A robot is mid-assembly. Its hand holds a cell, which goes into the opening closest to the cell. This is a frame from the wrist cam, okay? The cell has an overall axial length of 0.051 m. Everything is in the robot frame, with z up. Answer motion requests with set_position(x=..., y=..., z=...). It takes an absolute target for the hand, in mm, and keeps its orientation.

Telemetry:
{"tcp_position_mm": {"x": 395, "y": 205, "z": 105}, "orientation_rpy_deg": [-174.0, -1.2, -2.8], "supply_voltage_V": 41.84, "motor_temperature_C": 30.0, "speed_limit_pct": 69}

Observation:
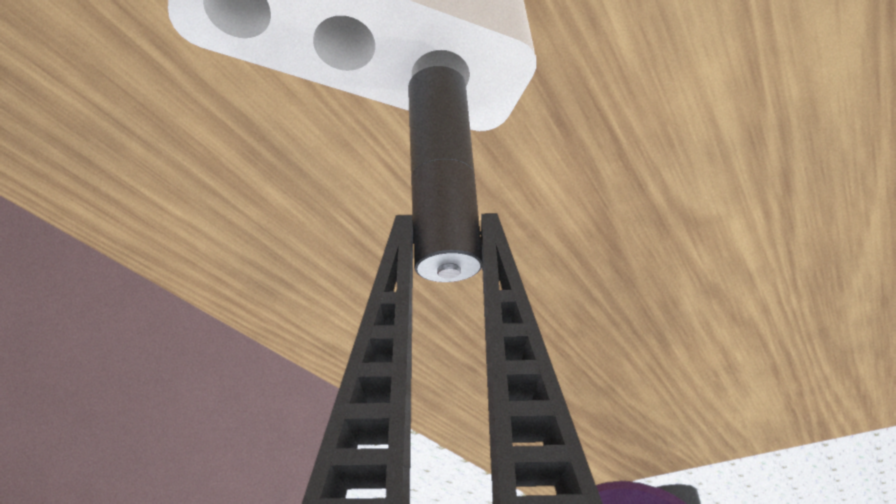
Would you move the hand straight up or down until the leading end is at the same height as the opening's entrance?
set_position(x=395, y=205, z=99)

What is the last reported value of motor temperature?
30.0 C
